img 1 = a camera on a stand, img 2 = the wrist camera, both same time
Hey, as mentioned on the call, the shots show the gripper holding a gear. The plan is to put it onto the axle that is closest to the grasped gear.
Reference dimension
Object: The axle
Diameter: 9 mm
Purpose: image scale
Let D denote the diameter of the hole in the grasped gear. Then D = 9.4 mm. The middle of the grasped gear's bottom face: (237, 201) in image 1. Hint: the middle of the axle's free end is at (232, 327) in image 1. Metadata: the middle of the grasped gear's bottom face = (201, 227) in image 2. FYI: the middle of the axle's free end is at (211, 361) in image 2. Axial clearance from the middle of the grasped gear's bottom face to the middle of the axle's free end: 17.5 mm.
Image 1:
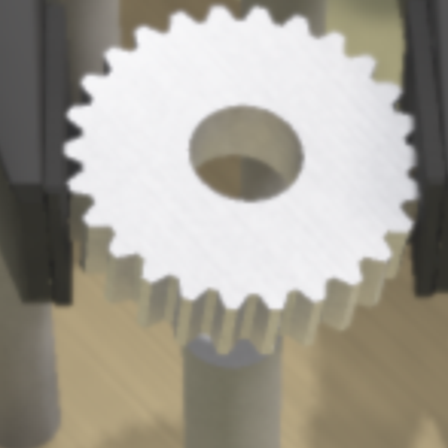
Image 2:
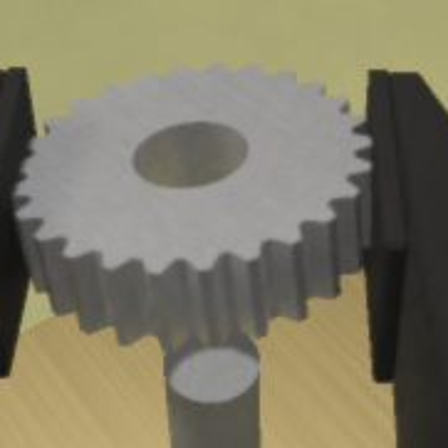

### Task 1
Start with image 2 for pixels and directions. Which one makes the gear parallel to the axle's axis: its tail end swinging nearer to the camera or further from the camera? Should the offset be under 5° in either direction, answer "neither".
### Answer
Nearer

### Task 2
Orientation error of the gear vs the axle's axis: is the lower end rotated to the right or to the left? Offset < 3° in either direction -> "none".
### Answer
Right

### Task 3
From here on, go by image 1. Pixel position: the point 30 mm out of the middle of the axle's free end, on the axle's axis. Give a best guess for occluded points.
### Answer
(232, 92)

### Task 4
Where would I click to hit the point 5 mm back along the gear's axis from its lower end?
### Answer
(243, 169)

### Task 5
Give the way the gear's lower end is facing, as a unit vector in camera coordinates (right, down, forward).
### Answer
[-0.13, 0.48, 0.87]

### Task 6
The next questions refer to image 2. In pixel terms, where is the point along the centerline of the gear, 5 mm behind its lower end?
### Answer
(194, 178)

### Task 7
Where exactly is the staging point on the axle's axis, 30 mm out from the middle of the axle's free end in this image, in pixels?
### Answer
(200, 121)

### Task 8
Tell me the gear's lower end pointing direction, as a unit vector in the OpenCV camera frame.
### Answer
[0.10, 0.85, 0.51]

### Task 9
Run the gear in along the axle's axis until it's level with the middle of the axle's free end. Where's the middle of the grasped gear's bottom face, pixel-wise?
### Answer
(207, 355)

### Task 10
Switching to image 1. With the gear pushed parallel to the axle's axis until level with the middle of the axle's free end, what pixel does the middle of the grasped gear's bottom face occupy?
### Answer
(237, 332)

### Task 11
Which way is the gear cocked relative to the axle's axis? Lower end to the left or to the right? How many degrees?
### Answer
5.4° left

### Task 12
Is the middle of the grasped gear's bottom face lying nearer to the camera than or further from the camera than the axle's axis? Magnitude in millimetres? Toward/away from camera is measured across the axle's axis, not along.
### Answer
1 mm nearer

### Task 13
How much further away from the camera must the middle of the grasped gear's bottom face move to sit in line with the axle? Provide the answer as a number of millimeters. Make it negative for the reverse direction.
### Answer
1
